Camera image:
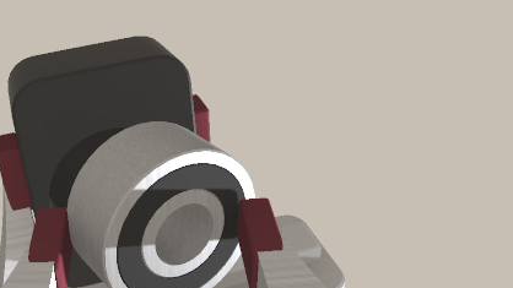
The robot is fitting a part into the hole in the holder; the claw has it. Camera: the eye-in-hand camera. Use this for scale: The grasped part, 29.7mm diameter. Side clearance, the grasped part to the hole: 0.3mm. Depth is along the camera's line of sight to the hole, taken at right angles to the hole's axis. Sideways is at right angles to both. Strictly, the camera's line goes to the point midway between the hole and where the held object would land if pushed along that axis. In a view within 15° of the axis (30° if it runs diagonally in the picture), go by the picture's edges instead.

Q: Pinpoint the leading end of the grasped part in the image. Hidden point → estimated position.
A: (143, 200)
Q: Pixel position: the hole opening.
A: (118, 193)
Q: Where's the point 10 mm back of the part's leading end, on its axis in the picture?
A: (173, 225)
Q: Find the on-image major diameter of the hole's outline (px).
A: 139 px
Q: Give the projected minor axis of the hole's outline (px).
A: 122 px
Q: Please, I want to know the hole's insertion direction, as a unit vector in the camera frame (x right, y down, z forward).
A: [-0.27, -0.36, 0.89]
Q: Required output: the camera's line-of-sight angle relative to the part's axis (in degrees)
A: 41°
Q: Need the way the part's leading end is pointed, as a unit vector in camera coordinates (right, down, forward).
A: [-0.53, -0.35, 0.77]
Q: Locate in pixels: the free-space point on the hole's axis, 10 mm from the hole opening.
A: (128, 214)
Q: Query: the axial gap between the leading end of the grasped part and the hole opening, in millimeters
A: 23.9 mm
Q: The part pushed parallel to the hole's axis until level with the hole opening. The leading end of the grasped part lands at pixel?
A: (115, 149)
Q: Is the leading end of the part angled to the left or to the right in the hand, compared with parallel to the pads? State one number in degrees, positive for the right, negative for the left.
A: -30
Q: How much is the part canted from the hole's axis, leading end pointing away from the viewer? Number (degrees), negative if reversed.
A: -8
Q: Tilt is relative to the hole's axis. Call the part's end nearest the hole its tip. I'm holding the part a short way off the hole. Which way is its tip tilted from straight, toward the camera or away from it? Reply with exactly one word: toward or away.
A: toward
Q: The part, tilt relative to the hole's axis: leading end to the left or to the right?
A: left
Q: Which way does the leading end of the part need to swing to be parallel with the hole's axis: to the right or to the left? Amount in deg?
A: right, 15°
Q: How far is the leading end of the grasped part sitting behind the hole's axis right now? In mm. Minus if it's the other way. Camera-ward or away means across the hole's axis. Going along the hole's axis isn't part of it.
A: -9.6
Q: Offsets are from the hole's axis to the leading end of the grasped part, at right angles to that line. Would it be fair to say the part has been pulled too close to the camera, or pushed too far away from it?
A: pulled
